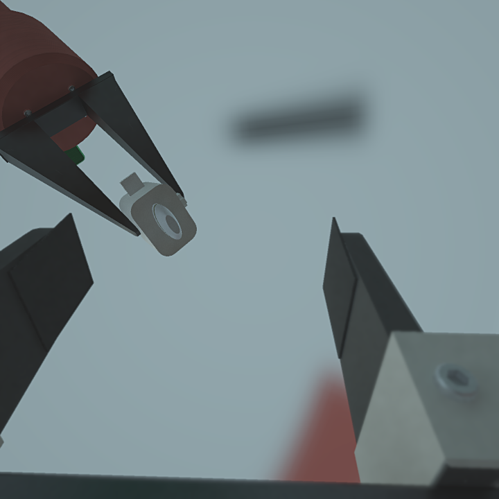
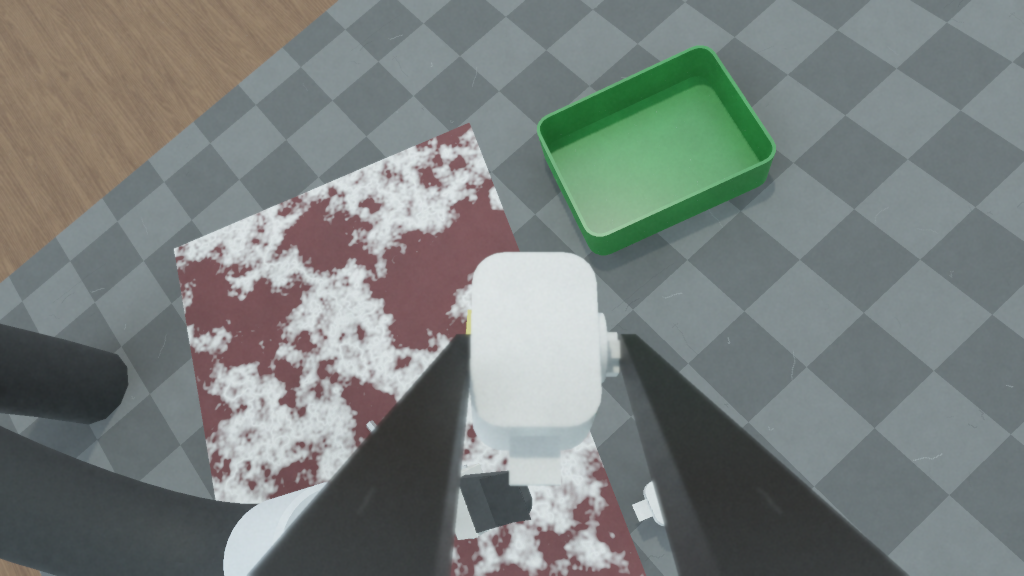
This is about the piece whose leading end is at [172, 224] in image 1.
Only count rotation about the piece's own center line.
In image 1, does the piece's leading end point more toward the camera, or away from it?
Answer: Toward
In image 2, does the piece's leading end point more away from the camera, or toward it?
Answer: Away
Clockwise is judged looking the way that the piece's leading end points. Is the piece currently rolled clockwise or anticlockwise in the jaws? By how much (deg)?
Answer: 0°
